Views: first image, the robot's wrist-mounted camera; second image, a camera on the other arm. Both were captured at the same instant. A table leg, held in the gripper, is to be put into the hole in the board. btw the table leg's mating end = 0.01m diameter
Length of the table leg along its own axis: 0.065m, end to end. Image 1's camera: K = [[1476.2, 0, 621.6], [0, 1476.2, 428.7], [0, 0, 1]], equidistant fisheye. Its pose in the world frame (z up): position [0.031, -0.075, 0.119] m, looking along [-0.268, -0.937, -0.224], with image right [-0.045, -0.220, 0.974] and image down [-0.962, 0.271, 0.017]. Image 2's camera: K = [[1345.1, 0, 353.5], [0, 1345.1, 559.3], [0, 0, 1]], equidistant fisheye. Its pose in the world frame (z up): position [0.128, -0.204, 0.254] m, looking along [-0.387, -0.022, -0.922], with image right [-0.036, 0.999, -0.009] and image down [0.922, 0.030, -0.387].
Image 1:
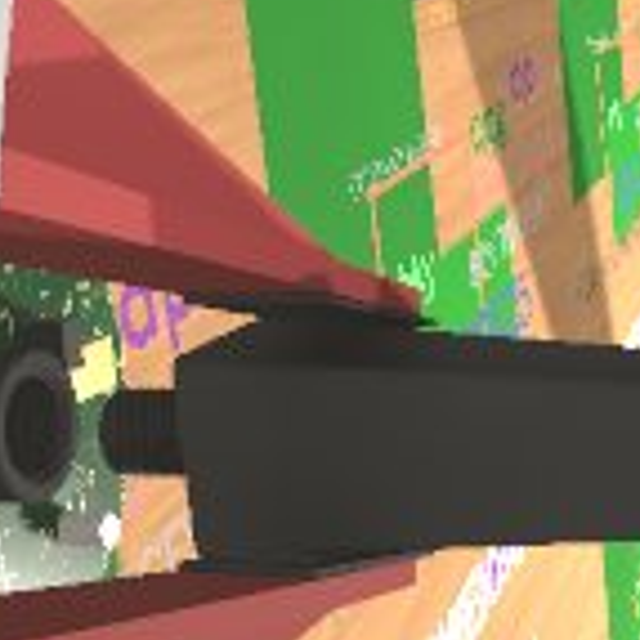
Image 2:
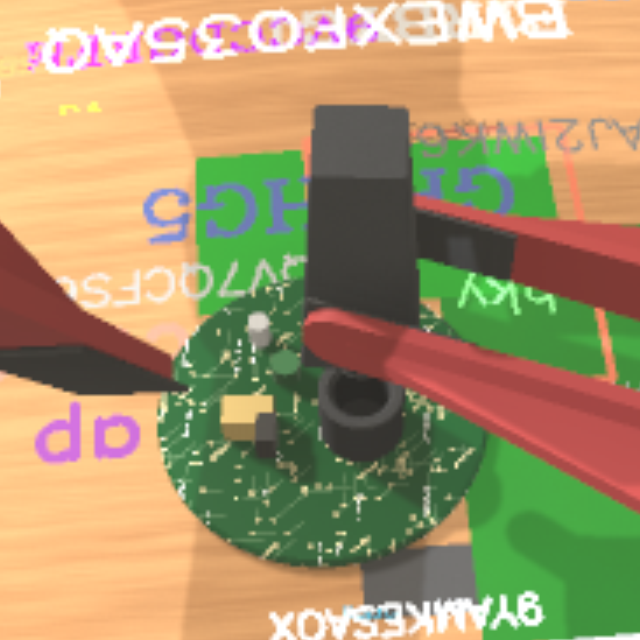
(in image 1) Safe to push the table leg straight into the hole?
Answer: Yes. It's lined up and straight, so push it straight in.
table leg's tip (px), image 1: [120, 431]
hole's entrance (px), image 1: [39, 426]
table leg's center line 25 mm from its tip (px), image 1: [322, 435]
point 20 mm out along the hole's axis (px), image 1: [187, 429]
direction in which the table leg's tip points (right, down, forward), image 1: [-0.97, -0.02, 0.22]
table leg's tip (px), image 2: [361, 359]
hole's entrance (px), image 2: [361, 389]
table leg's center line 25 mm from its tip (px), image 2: [361, 286]
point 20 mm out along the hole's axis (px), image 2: [360, 336]
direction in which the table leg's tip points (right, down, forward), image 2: [0.01, 0.39, 0.92]
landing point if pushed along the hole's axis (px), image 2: [361, 388]
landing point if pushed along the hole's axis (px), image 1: [39, 429]
